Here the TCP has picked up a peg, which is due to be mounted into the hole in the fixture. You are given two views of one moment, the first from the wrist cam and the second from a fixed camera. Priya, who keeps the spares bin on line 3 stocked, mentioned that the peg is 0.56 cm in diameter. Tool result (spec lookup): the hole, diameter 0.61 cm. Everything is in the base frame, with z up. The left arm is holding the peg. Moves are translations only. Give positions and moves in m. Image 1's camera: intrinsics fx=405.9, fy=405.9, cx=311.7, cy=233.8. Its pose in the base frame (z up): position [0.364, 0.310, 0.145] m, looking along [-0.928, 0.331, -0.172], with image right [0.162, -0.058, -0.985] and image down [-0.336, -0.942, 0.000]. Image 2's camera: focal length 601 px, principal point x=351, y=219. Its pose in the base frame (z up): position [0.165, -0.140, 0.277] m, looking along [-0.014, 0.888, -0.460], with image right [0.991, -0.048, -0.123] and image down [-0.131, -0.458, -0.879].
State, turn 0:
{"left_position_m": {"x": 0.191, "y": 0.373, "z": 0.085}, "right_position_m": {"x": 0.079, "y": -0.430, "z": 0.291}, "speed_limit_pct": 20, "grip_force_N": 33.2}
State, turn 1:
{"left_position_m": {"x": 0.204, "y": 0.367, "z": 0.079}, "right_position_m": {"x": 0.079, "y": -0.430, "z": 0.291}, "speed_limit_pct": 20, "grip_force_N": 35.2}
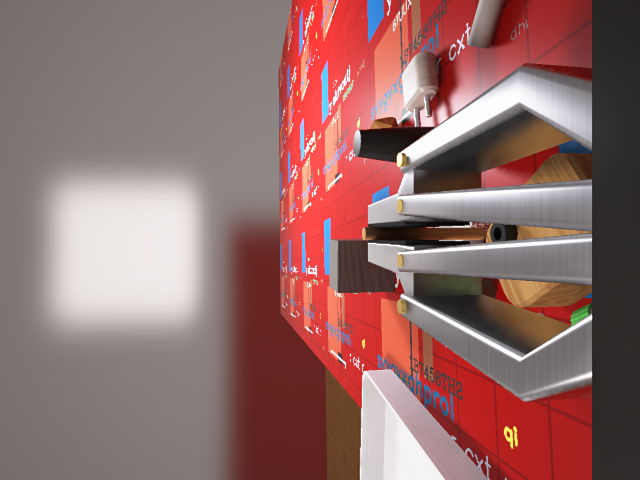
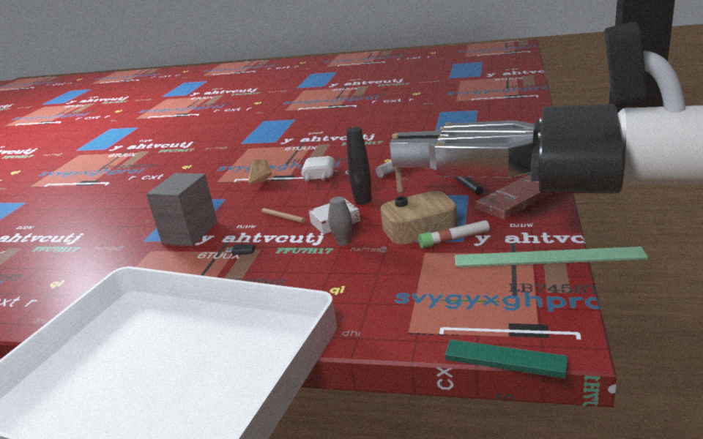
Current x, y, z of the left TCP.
{"x": 0.204, "y": 0.367, "z": 0.079}
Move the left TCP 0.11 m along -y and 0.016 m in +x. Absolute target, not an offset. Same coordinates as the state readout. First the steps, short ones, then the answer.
Now at {"x": 0.204, "y": 0.367, "z": 0.079}
Move by {"x": 0.016, "y": -0.110, "z": 0.000}
x: 0.204 + 0.016 = 0.220
y: 0.367 - 0.110 = 0.257
z: 0.079 + 0.000 = 0.079
So: {"x": 0.220, "y": 0.257, "z": 0.079}
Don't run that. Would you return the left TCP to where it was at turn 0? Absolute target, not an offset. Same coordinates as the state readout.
{"x": 0.191, "y": 0.373, "z": 0.085}
